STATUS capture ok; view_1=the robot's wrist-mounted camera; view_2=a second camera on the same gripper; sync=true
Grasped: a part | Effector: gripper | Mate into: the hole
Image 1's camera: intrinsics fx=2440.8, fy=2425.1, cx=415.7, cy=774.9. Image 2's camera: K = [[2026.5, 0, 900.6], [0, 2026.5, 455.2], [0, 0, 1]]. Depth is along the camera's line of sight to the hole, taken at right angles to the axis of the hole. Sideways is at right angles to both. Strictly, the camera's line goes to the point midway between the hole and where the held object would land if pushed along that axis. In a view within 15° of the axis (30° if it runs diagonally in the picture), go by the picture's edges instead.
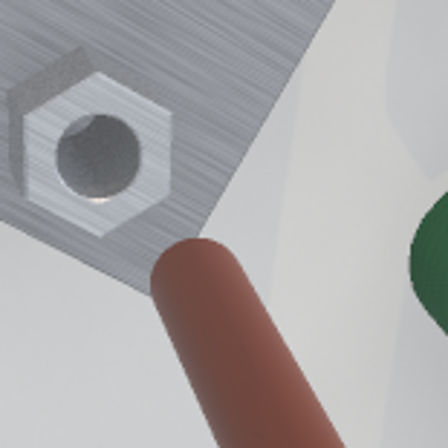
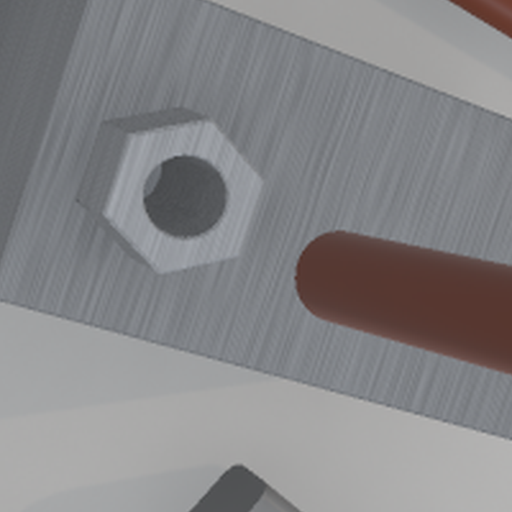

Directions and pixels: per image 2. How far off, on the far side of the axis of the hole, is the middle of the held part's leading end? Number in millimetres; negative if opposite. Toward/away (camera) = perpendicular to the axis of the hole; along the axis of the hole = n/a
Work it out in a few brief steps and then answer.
Image 2: tip at (339, 276), hole at (186, 197)
Image 1: tip at (197, 284), hole at (98, 157)
Let g be the gap along the axis, d the offset away from image 2's camera, and s the offset downward in image 2
s ≈ 0.5 mm
In image 2 it looks 16.5 mm out along the axis: 0.34 g + 0.94 d = 16.5
In image 1 it looks 15.3 mm out along the axis: 0.34 g - 0.32 d + 0.88 s = 15.3
Solving: g = 44.9 mm, d = 1.3 mm
Final answer: 1.3
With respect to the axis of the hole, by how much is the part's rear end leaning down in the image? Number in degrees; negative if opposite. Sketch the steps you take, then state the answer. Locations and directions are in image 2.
Tip at (339, 276)
30 mm back along its center line: (476, 311)
If it were straight, that would be at (465, 339)
The difference has a component of 30.0 px up in the image
At about 11.02 px/mm, that's 30.0 / 11.02 = 2.7 mm
Its rear end leans asin(2.7 / 30) = 5° that way, so its tip points down in the image
Final answer: -5
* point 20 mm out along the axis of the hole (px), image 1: (134, 212)
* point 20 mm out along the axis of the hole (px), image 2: (244, 225)
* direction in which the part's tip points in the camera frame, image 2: [-0.63, -0.17, 0.76]
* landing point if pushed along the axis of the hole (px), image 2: (194, 205)
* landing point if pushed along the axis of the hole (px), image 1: (109, 151)
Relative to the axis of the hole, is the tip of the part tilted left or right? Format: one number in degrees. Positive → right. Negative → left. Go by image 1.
4
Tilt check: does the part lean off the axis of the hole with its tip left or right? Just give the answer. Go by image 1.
right
